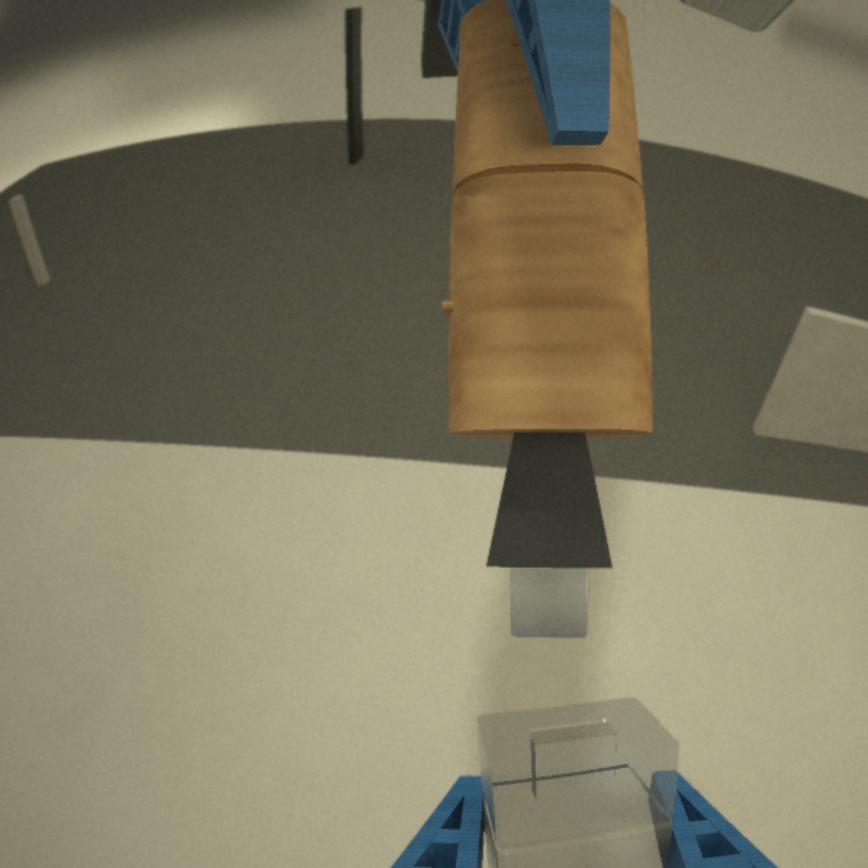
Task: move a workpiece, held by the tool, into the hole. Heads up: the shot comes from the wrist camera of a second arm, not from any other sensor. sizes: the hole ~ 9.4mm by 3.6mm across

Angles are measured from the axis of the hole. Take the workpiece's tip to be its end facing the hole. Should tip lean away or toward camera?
away

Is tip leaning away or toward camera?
toward

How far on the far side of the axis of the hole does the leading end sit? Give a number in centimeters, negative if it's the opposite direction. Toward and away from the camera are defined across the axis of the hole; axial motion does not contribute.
0.37

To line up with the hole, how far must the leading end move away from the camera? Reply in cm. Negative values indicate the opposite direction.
-0.37

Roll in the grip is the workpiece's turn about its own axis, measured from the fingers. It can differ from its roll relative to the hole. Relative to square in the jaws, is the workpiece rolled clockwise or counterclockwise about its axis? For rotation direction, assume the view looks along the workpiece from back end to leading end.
Clockwise

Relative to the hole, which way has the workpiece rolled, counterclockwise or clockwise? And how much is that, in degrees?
Clockwise, 16 deg

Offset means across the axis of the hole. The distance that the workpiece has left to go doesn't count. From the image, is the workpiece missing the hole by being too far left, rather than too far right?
Yes

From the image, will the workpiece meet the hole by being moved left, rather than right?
No

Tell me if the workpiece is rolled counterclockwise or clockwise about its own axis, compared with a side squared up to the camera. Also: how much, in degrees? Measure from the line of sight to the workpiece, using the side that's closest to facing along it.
Clockwise, 3 deg

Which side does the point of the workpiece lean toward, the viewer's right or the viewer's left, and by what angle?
The viewer's left, 2°

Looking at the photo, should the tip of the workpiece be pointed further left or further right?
It should be pointed further right.

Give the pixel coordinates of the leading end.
[549, 634]

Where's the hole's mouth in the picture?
[573, 731]

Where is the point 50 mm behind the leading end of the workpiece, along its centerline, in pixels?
[548, 207]

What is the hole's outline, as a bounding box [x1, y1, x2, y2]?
[529, 719, 617, 744]

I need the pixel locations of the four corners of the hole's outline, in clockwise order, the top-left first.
[529, 729], [607, 719], [617, 732], [535, 744]

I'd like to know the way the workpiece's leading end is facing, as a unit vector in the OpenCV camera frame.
[0.00, 1.00, 0.08]

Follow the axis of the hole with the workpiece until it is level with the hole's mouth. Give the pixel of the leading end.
[551, 718]
